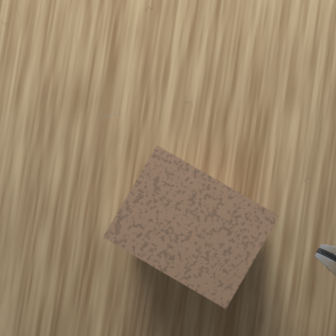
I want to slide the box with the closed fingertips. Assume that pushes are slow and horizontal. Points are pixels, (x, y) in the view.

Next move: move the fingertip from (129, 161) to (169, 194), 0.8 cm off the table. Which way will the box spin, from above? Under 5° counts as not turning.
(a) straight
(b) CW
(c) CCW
a
